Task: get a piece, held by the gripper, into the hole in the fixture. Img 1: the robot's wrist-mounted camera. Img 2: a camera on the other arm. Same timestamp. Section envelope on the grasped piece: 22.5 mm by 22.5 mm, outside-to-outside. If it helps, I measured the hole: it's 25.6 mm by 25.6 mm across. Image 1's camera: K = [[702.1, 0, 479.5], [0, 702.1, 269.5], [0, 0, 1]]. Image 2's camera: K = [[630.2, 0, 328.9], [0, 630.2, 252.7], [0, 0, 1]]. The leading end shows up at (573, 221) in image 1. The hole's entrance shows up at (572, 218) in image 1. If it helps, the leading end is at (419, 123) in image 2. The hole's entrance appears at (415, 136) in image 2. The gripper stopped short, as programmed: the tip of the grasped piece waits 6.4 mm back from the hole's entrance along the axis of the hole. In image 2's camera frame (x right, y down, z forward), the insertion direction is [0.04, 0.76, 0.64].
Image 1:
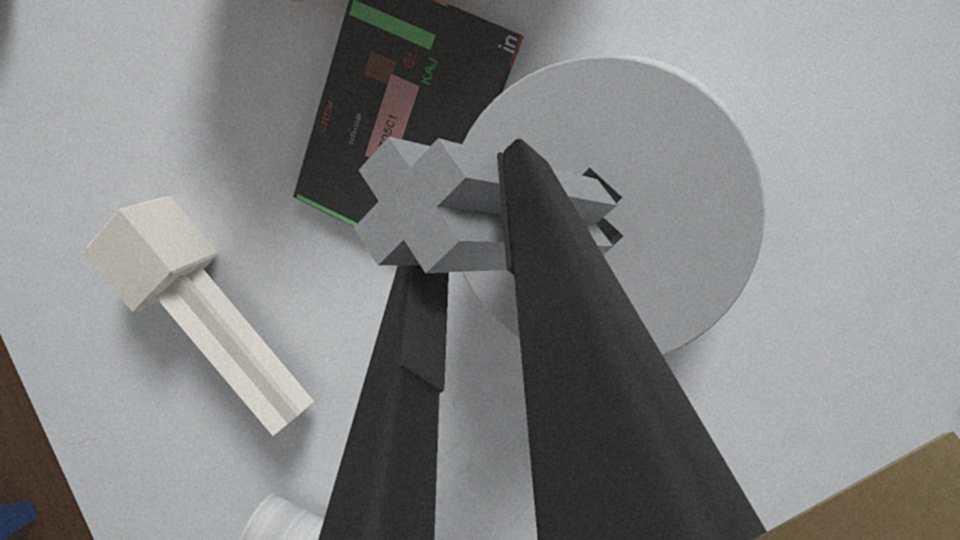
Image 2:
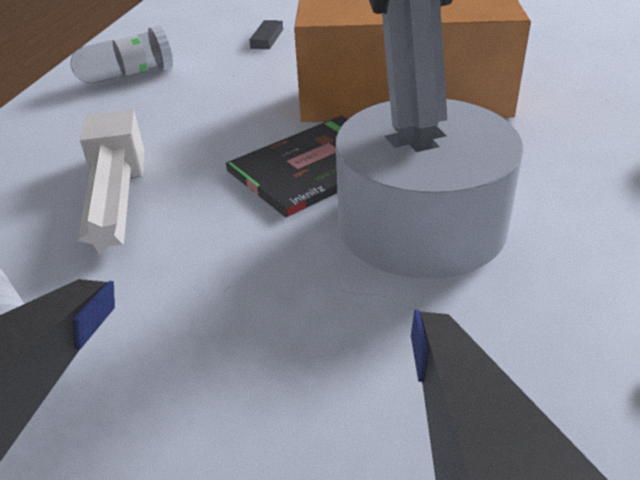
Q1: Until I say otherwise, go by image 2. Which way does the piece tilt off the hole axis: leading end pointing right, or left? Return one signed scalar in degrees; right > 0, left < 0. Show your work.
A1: Leading end at (419, 123)
30 mm back along its center line: (414, 51)
If it were straight, that would be at (423, 56)
The difference has a component of 10.1 px left
At about 2.44 px/mm, that's 10.1 / 2.44 = 4.1 mm
Its back end leans asin(4.1 / 30) = 8° that way, so its leading end points right
Final answer: 8
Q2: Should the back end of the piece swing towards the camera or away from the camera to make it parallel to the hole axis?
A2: towards
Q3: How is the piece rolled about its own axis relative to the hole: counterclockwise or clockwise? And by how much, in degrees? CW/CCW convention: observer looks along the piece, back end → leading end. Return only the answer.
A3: clockwise, 5°
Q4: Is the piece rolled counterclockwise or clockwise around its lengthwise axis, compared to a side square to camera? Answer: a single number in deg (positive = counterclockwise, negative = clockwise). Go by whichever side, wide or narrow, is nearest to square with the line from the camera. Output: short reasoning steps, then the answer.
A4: Across its leading end, its midline runs from (395, 127) to (443, 119)
Square to the camera, that would run from (393, 126) to (445, 120)
So it's rolled about 20° counterclockwise
Final answer: 20
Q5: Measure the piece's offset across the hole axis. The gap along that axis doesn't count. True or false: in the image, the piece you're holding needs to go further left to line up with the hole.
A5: True
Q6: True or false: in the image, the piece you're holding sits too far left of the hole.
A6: False
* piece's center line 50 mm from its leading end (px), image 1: (471, 210)
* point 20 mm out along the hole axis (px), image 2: (417, 94)
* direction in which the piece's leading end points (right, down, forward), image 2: [0.13, 0.93, 0.35]
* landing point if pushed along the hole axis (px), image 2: (418, 136)
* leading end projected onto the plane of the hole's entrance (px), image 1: (577, 216)
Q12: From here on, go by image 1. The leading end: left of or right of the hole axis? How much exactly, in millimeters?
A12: right, 1.4 mm
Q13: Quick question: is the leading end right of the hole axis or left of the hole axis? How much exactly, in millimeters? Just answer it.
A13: right, 1.4 mm
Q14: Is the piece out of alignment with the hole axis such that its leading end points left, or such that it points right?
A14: right
